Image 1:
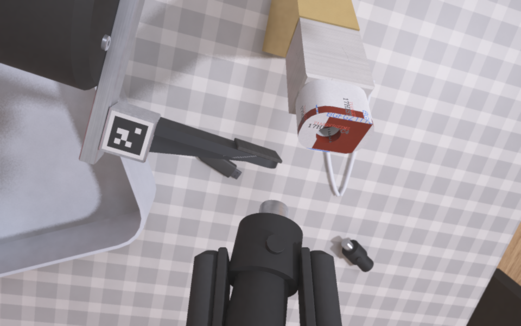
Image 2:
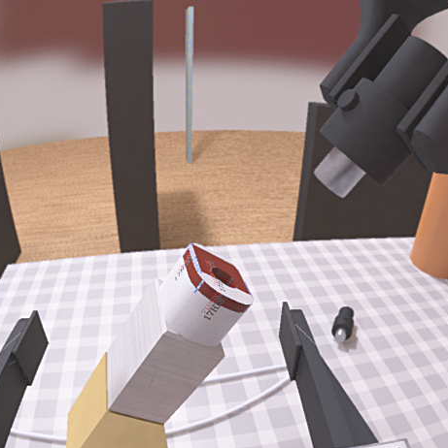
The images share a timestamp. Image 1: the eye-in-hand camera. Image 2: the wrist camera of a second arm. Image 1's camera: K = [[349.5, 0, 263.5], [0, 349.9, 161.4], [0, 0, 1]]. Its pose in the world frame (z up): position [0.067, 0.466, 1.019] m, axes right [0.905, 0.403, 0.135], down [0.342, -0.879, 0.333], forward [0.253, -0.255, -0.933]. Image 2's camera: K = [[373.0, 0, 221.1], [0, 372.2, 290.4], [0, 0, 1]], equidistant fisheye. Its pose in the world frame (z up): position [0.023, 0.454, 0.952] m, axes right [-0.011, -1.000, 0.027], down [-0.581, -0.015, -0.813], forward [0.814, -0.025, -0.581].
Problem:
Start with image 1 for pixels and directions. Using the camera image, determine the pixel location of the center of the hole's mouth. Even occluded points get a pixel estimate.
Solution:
[328, 134]

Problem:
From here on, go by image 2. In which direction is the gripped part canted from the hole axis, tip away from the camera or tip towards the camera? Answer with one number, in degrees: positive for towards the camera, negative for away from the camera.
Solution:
-11

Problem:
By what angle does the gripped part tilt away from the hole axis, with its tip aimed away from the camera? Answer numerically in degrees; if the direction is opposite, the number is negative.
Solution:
11

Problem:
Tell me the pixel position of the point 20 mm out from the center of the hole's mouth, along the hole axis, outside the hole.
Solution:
[262, 229]

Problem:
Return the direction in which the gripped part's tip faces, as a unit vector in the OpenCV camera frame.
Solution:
[-0.54, 0.65, 0.54]

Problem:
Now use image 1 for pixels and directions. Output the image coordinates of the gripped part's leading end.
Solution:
[274, 208]

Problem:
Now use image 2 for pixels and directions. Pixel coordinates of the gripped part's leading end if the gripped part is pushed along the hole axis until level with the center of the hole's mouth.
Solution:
[220, 319]

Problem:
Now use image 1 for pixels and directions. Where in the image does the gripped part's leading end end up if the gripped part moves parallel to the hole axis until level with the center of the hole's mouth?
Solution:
[272, 108]

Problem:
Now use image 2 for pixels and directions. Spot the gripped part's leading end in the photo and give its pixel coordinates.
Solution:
[328, 184]

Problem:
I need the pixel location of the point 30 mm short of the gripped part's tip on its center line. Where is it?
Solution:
[413, 85]

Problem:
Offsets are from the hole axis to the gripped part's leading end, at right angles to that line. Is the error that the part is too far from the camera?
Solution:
No

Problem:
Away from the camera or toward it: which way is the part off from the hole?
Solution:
toward

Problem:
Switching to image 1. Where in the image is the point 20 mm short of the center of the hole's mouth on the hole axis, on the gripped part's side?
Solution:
[334, 175]

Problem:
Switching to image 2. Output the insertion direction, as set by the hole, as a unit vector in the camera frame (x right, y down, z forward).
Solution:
[-0.57, 0.73, 0.37]

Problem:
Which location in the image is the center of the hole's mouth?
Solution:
[224, 277]

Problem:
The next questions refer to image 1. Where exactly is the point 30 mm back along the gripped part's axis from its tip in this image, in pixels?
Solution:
[257, 307]
